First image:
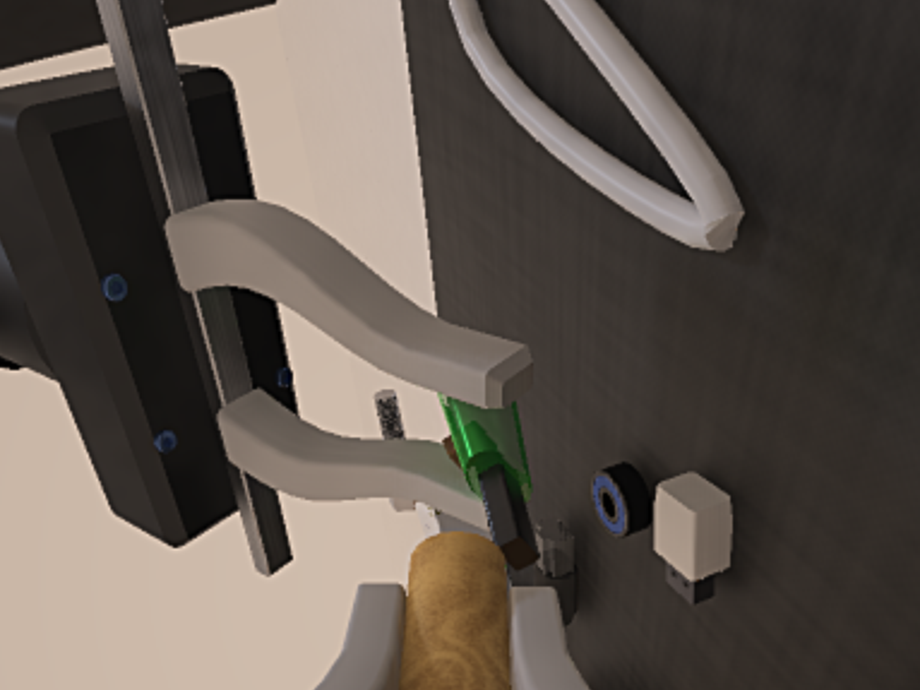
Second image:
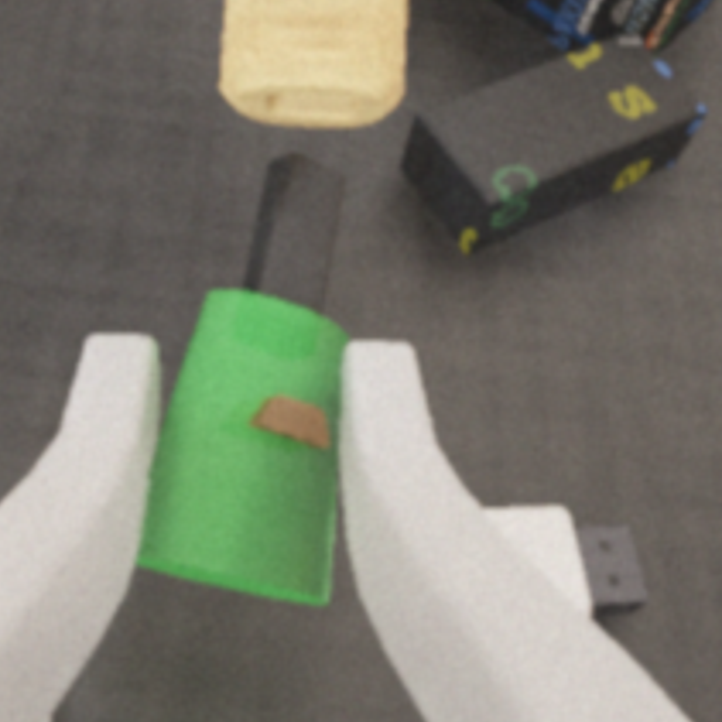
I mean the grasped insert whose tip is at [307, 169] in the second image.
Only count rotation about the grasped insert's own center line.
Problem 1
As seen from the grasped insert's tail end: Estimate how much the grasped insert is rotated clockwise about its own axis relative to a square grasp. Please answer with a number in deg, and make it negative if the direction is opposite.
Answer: +32
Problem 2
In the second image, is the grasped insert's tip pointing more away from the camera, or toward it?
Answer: Away
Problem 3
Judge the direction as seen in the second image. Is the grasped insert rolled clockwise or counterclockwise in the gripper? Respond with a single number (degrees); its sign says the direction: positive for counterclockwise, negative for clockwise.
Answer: -32
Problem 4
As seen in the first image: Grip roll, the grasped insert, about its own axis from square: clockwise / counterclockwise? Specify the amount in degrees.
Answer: 32° counterclockwise
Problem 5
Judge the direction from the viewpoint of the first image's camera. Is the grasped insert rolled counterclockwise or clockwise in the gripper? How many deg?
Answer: 32° counterclockwise
